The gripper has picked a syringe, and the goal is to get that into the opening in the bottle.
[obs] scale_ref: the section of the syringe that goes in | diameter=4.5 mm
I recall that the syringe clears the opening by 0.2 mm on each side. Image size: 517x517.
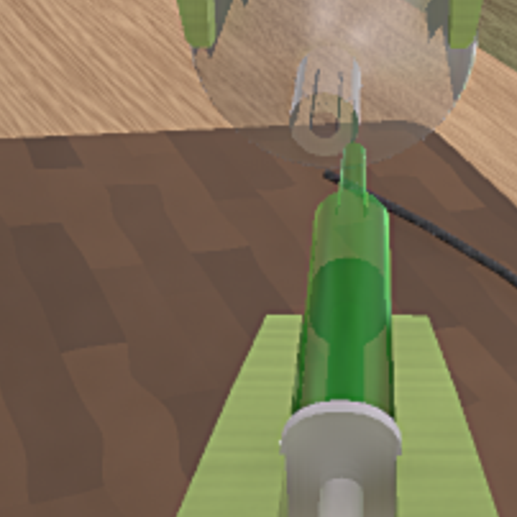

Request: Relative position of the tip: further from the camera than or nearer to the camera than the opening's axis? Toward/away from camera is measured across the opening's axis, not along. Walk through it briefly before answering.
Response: Tip at [354, 152], opening at [324, 124]
Gap along the axis ≈ 0.2 mm
Pushed straight in, it lands at [354, 151]
Its miss has a component of 24.9 px further from the camera
Scale that way ≈ 5.59 px/mm
Offset = 24.9 / 5.59 = 4.5 mm
Answer: Further

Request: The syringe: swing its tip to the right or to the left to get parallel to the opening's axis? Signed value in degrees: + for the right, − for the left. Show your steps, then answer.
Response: Tip at [354, 152]
50 mm back along its center line: [347, 344]
If it were straight, that would be at [346, 344]
The difference has a component of 0.4 px to the right
At about 8.4 px/mm, that's 0.4 / 8.4 = 0.0 mm
Its tail end leans asin(0.0 / 50) = 0° that way
Answer: 0

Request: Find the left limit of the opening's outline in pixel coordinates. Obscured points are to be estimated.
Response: [309, 123]

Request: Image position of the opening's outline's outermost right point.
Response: [339, 125]

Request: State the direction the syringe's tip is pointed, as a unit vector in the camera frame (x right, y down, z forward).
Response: [0.01, -0.52, 0.85]

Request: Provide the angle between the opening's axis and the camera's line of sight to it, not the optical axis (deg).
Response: 26

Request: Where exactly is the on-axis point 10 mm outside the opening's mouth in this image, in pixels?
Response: [321, 153]
